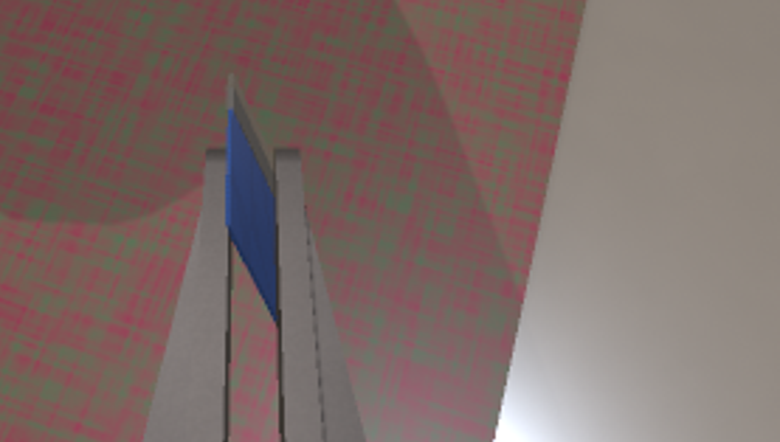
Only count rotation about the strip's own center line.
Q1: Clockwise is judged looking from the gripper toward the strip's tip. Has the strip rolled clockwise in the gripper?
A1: No
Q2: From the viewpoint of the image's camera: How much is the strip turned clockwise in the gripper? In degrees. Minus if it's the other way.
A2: -20
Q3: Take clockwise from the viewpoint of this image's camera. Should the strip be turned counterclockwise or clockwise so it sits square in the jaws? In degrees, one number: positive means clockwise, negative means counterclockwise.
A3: 20
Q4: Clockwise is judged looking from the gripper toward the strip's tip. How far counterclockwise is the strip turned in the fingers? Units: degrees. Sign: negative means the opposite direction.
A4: 20
